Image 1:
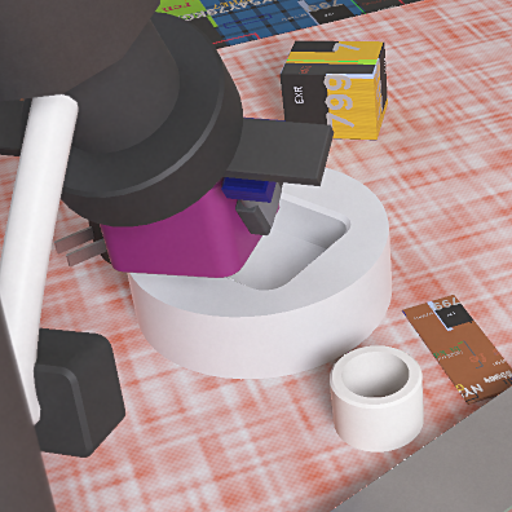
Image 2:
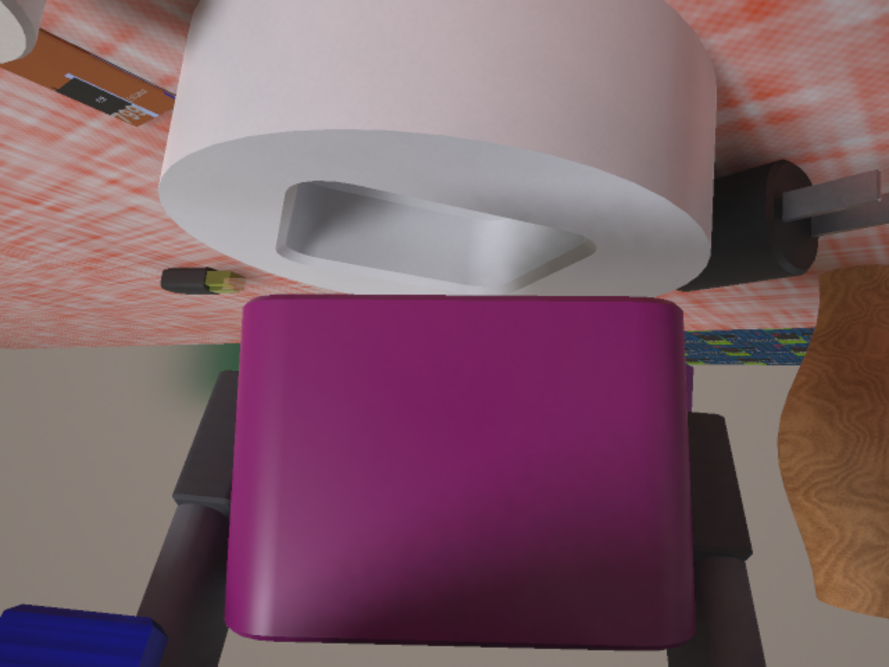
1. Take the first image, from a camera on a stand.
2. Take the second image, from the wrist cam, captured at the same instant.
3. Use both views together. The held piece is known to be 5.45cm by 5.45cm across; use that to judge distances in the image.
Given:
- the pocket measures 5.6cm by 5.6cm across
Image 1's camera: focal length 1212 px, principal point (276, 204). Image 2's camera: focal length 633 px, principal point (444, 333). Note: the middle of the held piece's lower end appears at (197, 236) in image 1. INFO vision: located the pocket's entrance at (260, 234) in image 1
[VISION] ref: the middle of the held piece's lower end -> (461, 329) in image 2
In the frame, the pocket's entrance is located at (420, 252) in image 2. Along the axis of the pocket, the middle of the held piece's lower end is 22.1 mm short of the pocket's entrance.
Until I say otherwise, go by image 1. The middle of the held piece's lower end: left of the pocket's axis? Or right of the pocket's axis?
left
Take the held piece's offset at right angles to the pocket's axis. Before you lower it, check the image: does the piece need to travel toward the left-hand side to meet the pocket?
No
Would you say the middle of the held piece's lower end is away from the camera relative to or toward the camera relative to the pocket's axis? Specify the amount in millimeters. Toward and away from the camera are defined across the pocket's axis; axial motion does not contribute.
toward, 26.1 mm
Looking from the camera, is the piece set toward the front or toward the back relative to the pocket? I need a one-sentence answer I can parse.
It is set toward the front.
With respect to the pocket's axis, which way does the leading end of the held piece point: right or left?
right
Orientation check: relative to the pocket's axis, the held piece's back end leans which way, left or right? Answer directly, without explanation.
left
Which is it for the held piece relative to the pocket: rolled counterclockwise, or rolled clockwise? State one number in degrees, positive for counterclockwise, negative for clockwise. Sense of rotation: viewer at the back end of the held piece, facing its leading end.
19.1
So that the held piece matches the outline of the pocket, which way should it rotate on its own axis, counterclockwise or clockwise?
clockwise
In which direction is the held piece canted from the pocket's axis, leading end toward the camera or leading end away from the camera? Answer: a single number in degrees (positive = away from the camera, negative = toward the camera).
-3.8
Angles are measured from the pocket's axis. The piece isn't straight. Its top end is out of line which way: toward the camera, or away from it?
away
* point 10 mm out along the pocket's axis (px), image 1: (258, 215)
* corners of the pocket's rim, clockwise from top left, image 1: (166, 248), (252, 184), (354, 221), (270, 292)
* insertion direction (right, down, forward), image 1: [0.10, 0.83, 0.56]
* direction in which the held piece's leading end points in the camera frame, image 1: [0.17, 0.85, 0.50]
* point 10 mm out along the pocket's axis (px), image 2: (415, 297)
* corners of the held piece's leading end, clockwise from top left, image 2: (232, 293), (693, 296), (596, 350), (329, 347)
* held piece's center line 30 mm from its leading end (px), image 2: (459, 527)
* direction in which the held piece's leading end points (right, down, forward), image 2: [0.01, -0.99, 0.14]
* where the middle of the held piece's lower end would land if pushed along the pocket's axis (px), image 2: (475, 195)
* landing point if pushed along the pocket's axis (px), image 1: (204, 280)
